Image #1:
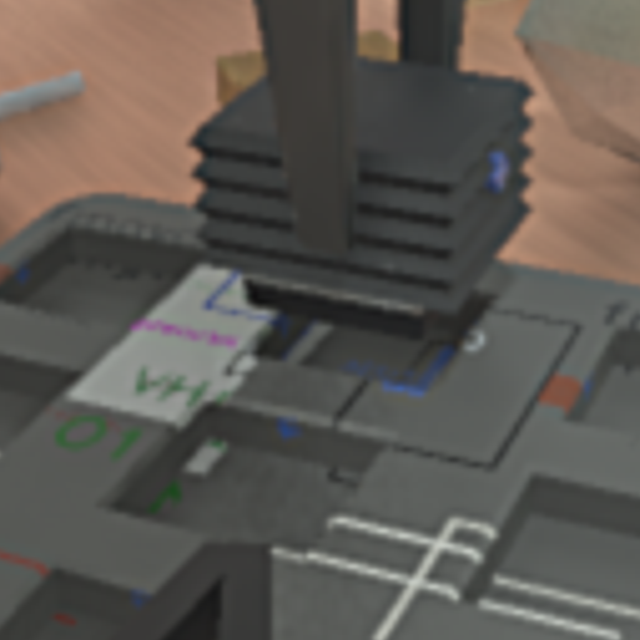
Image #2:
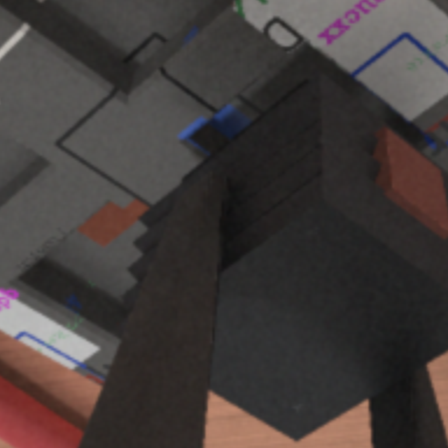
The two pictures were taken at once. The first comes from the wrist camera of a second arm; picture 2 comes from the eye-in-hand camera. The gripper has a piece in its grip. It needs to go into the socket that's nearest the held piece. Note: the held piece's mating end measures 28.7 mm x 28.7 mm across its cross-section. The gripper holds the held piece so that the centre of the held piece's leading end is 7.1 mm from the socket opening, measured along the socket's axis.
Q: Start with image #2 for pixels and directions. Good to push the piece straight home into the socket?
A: Yes. It's lined up and straight, so slide it straight in.
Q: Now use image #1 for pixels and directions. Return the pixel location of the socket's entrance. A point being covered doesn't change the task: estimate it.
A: (371, 322)
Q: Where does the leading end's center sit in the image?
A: (370, 282)
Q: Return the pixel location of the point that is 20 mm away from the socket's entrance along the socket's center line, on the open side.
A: (368, 205)
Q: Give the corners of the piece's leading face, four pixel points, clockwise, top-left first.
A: (326, 229), (484, 257), (420, 341), (251, 307)
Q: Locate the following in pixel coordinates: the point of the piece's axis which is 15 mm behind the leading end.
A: (368, 192)
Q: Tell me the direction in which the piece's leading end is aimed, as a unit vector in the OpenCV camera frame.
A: [0.03, 0.85, 0.53]
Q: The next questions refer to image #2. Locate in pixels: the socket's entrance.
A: (306, 141)
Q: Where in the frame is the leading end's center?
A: (307, 171)
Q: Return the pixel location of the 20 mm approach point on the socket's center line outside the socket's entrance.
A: (307, 233)
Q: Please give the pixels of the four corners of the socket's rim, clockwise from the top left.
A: (186, 141), (306, 44), (427, 141), (307, 226)
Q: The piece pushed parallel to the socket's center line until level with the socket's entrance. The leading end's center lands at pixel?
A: (306, 141)
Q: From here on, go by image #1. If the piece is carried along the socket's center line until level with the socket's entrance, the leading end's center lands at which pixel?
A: (371, 322)
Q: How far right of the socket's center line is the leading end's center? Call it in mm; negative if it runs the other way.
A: 0.0
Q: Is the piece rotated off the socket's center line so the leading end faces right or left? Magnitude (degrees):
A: 0 degrees
